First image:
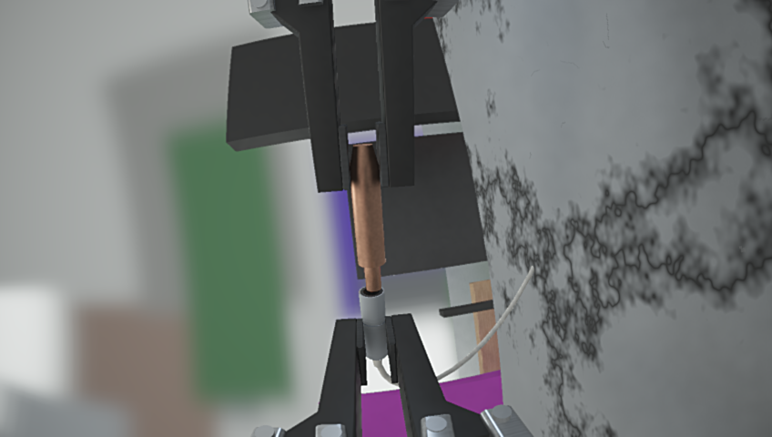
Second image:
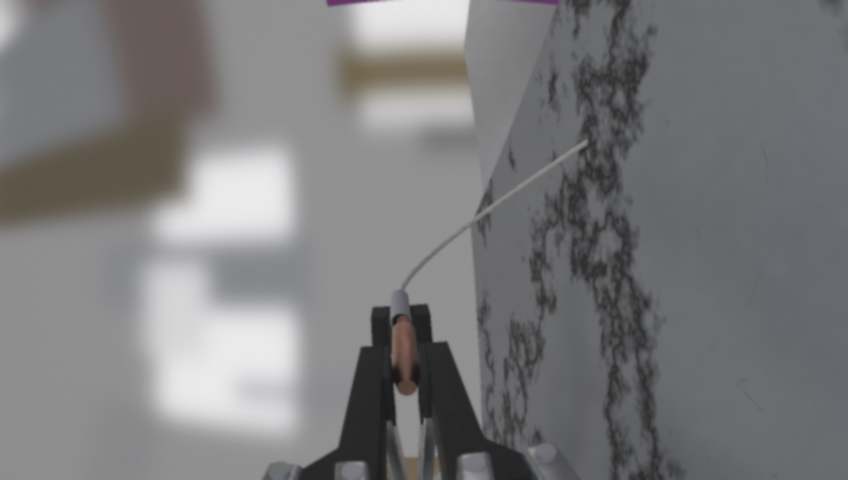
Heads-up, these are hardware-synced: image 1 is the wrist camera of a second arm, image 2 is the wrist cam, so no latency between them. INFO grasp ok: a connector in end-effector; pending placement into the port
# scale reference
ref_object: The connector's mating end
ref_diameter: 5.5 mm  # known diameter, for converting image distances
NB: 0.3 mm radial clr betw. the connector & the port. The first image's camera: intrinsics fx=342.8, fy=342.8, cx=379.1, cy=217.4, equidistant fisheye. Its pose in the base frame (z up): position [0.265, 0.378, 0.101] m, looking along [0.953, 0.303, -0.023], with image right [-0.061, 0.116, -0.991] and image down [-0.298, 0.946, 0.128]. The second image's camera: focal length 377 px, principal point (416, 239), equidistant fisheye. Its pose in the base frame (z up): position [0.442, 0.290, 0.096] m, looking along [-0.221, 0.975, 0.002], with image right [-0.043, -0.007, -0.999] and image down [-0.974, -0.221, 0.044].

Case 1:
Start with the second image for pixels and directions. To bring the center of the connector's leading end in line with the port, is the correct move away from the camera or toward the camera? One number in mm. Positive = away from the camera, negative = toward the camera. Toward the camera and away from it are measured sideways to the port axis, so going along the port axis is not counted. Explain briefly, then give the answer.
The second image: leading end at (403, 320), port at (400, 322)
The first image: leading end at (374, 289), port at (371, 291)
Let g be the gap along the axis, d the offset away from the second image's camera, and s the offset to the right in the second image
s ≈ 1.0 mm
In the second image it looks -0.6 mm out along the axis: 0.43 g + 0.9 d - 0.01 s = -0.6
In the first image it looks 0.5 mm out along the axis: 0.87 g - 0.49 d = 0.5
Solving: g = 0.2 mm, d = -0.7 mm
Final answer: 0.7
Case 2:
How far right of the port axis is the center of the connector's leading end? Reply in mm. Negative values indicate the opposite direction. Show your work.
Leading end at (403, 320), port at (400, 322)
Gap along the axis ≈ 0.2 mm
Pushed straight in, it lands at (403, 320)
Its miss has a component of 2.3 px right
Scale that way ≈ 2.29 px/mm
Offset = 2.3 / 2.29 = 1.0 mm
Final answer: 1.0
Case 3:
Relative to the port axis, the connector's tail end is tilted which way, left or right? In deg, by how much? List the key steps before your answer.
Leading end at (403, 320)
50 mm back along its center line: (406, 386)
If it were straight, that would be at (407, 386)
The difference has a component of 0.6 px left
At about 3.17 px/mm, that's 0.6 / 3.17 = 0.2 mm
Its tail end leans asin(0.2 / 50) = 0° that way
Final answer: 0 degrees
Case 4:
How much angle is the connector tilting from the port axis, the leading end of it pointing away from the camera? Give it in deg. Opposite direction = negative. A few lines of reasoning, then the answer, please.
Leading end at (403, 320)
50 mm back along its center line: (406, 386)
If it were straight, that would be at (407, 386)
The difference has a component of 0.1 px away from the camera
At about 2.53 px/mm, that's 0.1 / 2.53 = 0.0 mm
Its tail end leans asin(0.0 / 50) = 0° that way
Final answer: 0
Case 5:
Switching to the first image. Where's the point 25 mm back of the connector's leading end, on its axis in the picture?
(368, 223)
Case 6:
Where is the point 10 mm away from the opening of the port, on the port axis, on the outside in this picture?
(369, 266)
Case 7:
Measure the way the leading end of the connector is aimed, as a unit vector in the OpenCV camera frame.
[0.07, 0.95, 0.30]
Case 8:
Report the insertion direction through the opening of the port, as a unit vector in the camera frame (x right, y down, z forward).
[0.06, 0.95, 0.30]
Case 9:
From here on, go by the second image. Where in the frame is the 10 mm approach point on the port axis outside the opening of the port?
(401, 332)
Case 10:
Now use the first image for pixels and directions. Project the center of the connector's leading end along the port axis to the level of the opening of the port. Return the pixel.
(374, 290)
